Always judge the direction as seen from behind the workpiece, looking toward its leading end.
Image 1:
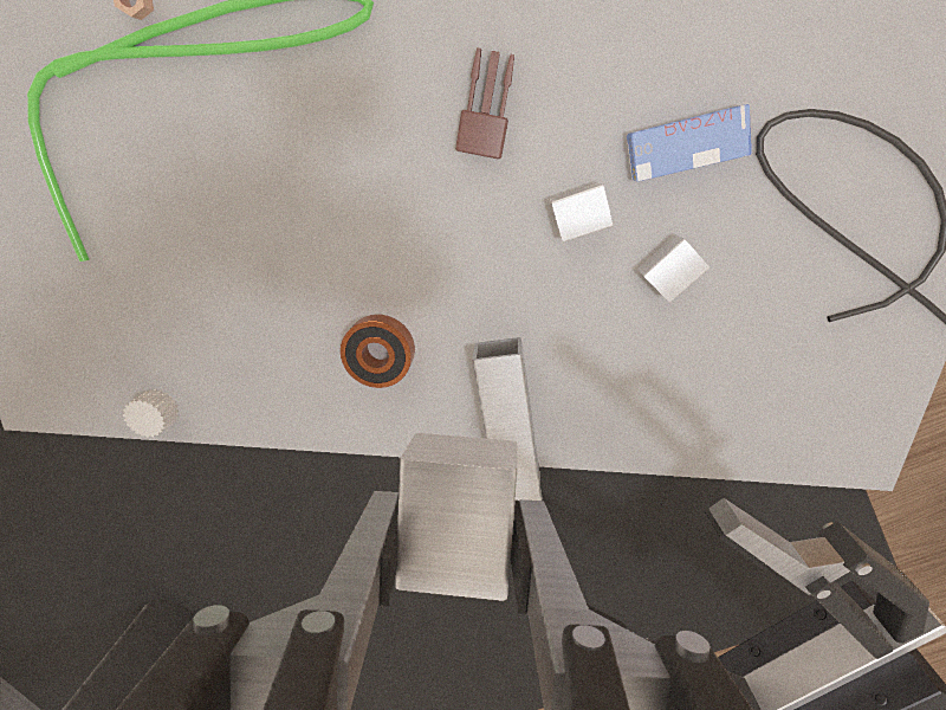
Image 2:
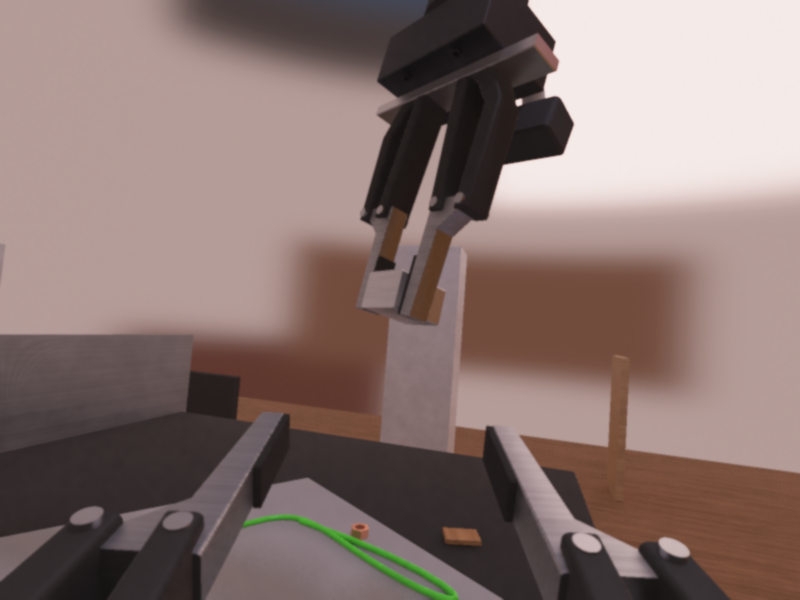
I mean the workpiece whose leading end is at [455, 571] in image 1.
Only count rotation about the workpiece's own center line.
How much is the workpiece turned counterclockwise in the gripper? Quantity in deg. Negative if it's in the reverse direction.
-5
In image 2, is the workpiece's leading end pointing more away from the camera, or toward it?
Toward
